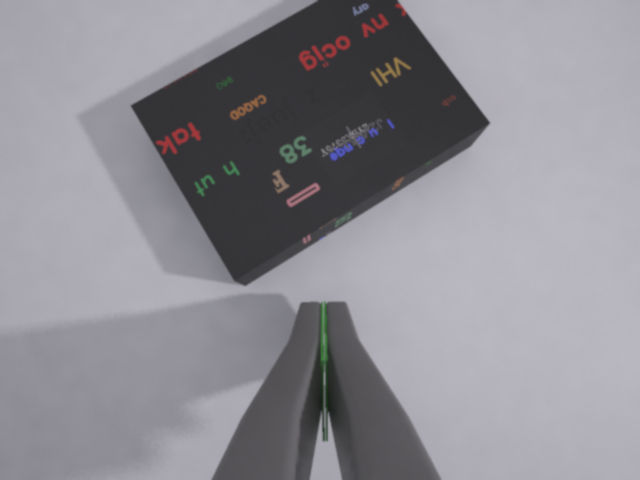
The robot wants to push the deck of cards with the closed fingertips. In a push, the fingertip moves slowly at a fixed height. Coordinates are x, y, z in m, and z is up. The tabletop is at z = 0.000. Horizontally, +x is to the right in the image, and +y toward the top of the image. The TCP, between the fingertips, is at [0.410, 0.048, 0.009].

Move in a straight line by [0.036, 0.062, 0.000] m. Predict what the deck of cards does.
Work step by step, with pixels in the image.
The push goes from [323, 335] to [432, 144].
In the image, it goes mostly up.
The center of mass is at [309, 127].
The push's line passes right of the center of mass.
Pushing up, right of the center of mass, turns it counterclockwise.
Answer: It slides, and turns counterclockwise by about 15° (seen from above).

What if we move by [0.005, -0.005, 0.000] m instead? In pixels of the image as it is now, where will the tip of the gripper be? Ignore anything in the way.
[339, 353]

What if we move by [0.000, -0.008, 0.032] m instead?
[324, 377]

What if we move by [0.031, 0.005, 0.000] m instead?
[425, 319]

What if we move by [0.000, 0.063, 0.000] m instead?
[323, 143]
